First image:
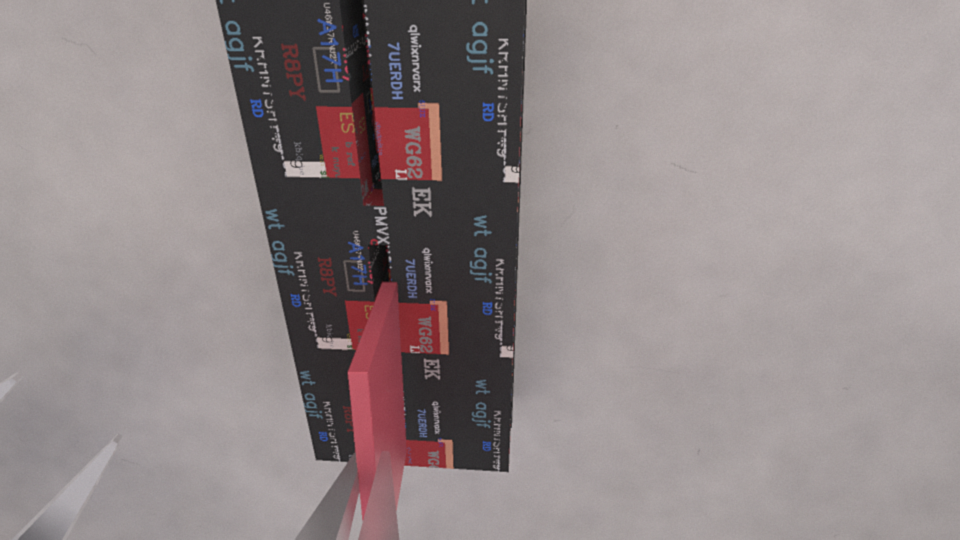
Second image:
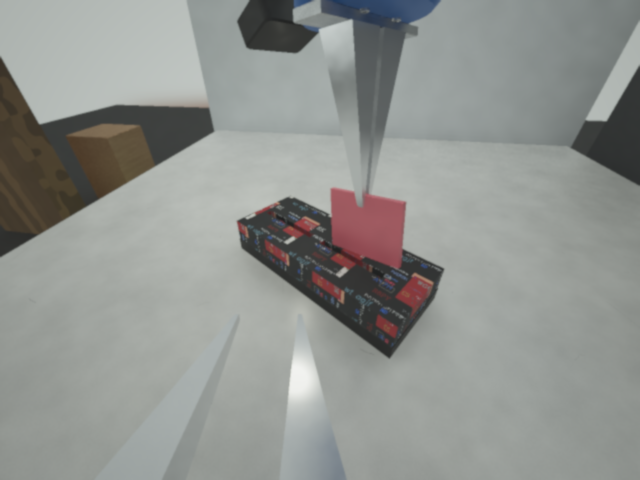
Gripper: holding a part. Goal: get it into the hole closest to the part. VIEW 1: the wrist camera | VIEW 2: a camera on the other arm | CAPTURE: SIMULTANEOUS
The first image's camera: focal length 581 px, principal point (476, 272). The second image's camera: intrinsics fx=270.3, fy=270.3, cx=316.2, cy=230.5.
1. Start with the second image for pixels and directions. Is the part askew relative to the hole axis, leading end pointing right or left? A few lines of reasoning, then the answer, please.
Leading end at (363, 254)
30 mm back along its center line: (364, 222)
If it were straight, that would be at (367, 225)
The difference has a component of 3.5 px left
At about 1.27 px/mm, that's 3.5 / 1.27 = 2.8 mm
Its rear end leans asin(2.8 / 30) = 5° that way, so its leading end points right
So: Right
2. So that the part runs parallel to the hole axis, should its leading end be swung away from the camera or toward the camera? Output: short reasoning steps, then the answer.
If it were straight, the part would be seen about 50° from end-on
It's seen about 59° from end-on
Its rear end leans 59 - 50 = 9° away from the camera, so its leading end points toward the camera
So: Away
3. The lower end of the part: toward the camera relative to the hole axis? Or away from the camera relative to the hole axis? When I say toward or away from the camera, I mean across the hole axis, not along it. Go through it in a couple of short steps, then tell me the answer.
The second image: leading end at (363, 254), hole at (350, 257)
The first image: leading end at (395, 372), hole at (387, 332)
Let g be the gap along the axis, d the offset away from the second image's camera, and s the offset to the right in the second image
s ≈ 11.0 mm
In the second image it looks 3.9 mm out along the axis: 0.76 g + 0.65 d - 0.02 s = 3.9
In the first image it looks 11.8 mm out along the axis: 0.63 g - 0.61 d + 0.47 s = 11.8
Solving: g = 7.8 mm, d = -2.8 mm
So: Toward
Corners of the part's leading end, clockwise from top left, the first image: (382, 282), (397, 282), (406, 451), (393, 451)
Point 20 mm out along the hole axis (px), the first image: (373, 371)
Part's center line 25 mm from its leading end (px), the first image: (384, 417)
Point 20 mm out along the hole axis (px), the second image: (352, 239)
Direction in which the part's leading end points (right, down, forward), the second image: [0.06, 0.90, 0.43]
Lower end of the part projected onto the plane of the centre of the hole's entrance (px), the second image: (362, 261)
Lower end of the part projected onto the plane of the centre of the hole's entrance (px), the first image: (399, 357)
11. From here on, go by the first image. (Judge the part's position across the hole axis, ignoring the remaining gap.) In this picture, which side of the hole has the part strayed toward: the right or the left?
It has strayed toward the right.
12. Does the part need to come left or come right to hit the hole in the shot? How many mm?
Left, 6.8 mm
